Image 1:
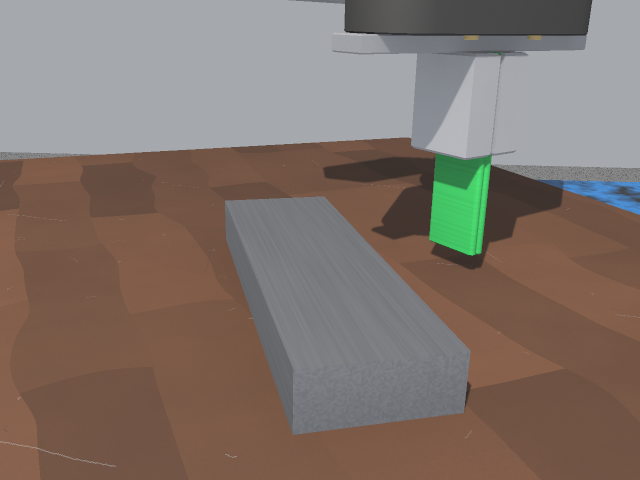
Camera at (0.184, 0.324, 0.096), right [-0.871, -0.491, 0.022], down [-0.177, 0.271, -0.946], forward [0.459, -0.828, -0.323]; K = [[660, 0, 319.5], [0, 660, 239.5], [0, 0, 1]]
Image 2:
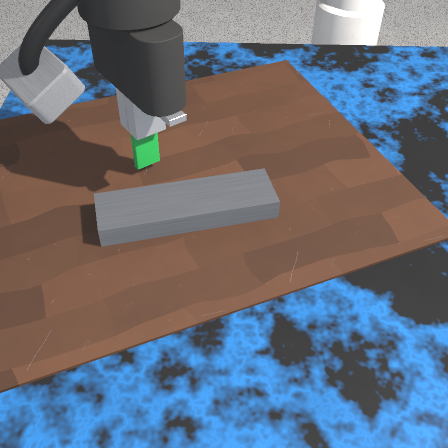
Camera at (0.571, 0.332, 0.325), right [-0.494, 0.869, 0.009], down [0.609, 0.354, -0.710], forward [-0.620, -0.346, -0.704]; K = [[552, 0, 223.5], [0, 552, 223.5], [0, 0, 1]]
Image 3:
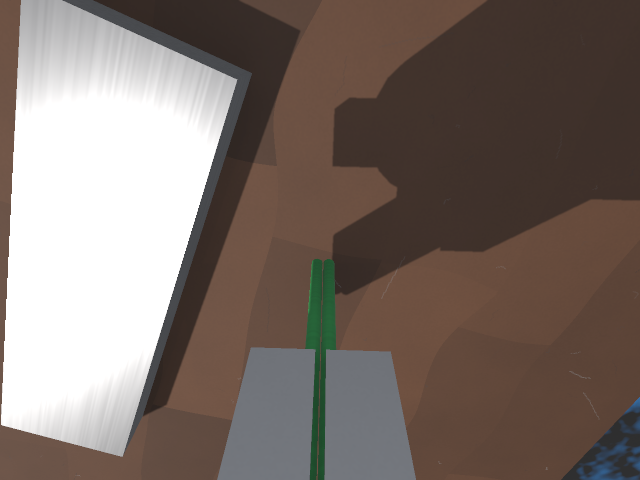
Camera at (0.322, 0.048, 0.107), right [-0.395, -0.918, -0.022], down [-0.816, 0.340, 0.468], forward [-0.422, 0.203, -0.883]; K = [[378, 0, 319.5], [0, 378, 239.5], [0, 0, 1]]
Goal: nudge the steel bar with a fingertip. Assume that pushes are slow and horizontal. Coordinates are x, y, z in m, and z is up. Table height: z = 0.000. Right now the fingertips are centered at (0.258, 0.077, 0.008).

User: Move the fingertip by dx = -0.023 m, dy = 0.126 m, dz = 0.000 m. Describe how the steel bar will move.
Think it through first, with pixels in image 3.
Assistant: The push goes from (322, 290) to (61, 427).
In image 3, it goes mostly left.
The center of mass is at (104, 279).
The push's line passes below the center of mass.
Pushing left, below the center of mass, turns it clockwise.
Answer: It slides, and turns clockwise by about 20° (seen from above).

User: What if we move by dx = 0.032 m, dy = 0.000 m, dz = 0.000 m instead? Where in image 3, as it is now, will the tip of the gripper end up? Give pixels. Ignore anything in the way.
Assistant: (278, 204)
